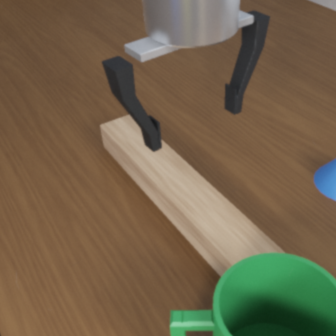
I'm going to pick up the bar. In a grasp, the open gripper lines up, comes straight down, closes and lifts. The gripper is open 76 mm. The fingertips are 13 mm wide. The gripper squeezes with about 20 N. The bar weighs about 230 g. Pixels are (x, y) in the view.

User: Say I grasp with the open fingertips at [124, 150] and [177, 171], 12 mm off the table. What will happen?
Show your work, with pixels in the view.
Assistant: Way in: a finger hits the bar at [178, 155].
Answer: A finger hits the bar on the way in.
